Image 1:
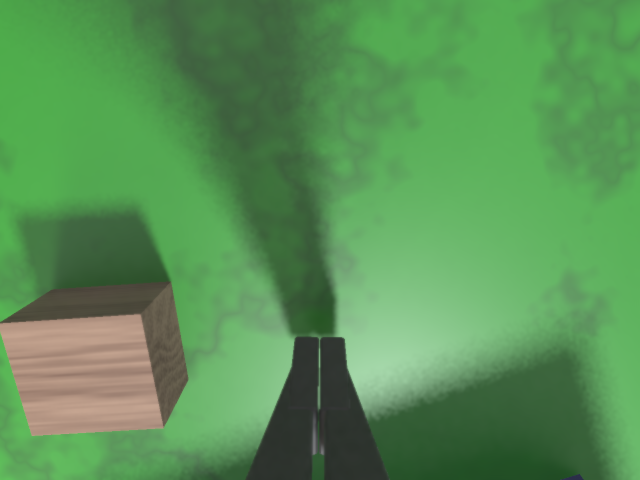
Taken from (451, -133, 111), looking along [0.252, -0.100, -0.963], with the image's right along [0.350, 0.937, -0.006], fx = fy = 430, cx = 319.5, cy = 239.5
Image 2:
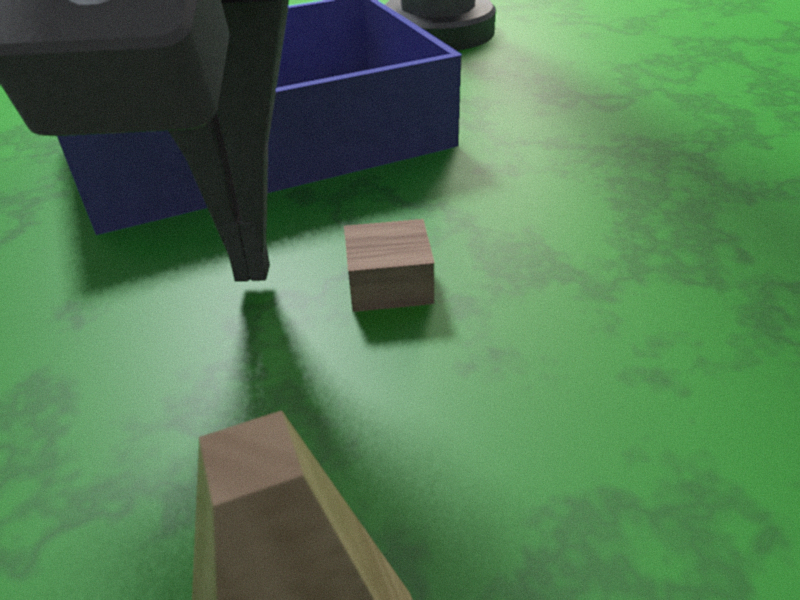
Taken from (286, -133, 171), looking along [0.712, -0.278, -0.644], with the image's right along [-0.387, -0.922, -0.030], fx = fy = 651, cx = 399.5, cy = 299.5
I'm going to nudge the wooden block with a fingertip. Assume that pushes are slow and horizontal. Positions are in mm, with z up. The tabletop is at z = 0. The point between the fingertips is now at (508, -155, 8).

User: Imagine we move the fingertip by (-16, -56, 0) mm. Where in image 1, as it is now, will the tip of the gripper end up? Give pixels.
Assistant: (107, 369)

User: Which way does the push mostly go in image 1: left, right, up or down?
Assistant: left

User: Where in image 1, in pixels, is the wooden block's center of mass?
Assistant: (104, 354)

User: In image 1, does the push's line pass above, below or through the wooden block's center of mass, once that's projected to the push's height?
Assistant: Below it

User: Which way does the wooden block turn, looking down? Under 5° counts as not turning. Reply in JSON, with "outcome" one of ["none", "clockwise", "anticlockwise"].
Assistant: {"outcome": "clockwise"}

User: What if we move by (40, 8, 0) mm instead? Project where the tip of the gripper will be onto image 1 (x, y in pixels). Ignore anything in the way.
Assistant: (394, 461)

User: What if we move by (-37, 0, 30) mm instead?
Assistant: (246, 274)

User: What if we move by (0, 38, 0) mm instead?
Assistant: (457, 310)

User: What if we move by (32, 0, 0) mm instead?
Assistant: (358, 449)
